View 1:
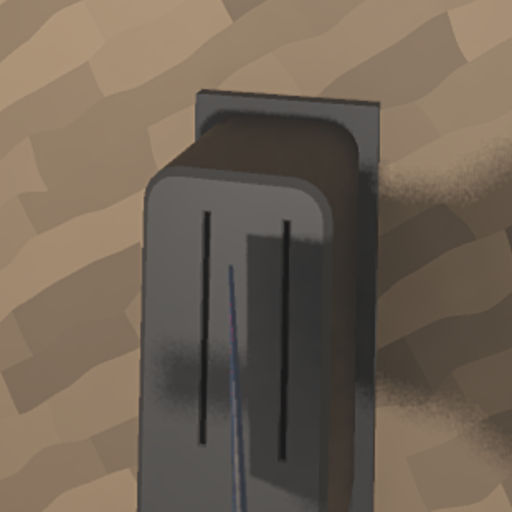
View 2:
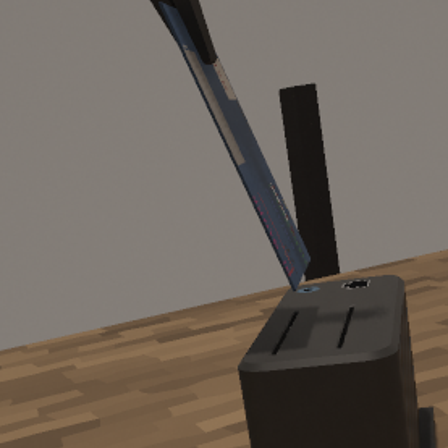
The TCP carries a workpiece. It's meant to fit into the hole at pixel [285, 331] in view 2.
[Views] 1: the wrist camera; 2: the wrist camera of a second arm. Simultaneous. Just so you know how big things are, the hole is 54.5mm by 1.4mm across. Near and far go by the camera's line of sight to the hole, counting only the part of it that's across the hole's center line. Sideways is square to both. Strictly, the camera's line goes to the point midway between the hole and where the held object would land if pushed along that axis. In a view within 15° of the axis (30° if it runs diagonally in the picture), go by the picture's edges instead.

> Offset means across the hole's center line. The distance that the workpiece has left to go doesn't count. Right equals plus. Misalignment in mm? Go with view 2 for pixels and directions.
8.1 mm
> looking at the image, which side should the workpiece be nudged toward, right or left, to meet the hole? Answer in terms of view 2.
left
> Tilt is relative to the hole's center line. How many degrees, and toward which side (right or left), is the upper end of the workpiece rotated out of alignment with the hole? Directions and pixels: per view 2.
17° to the left
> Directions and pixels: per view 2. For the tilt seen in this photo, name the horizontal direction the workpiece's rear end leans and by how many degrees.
Left, 17°
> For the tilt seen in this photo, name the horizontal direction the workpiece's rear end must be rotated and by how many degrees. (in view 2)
Right, 17°
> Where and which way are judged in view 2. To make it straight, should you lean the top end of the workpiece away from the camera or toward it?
toward
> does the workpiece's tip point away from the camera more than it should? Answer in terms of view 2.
no
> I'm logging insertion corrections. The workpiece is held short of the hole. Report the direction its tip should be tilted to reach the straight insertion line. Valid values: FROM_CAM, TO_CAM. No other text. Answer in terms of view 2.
FROM_CAM
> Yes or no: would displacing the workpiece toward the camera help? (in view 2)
Yes
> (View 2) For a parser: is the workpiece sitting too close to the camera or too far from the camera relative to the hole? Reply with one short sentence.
It is too far from the camera.
